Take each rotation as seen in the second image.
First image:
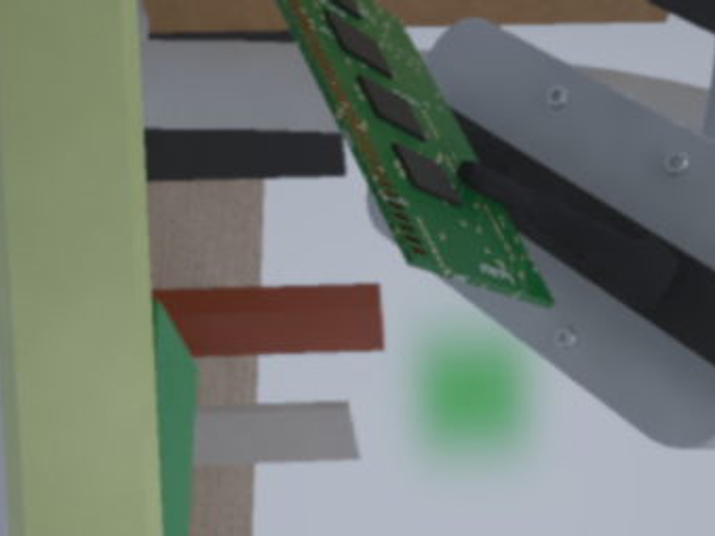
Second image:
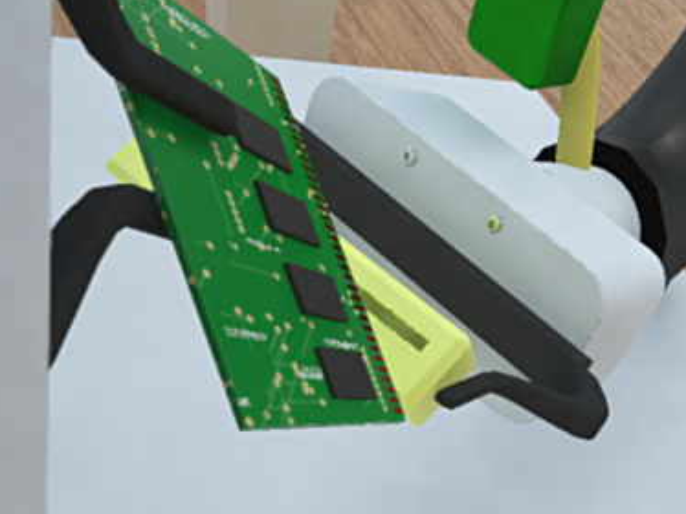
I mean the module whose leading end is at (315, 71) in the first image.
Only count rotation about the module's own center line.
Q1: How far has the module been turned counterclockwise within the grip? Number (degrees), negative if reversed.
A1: +23.4

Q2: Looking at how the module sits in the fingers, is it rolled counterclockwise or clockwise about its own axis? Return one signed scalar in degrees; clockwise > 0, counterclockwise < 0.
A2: -23.4

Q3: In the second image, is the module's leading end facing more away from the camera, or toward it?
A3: Away
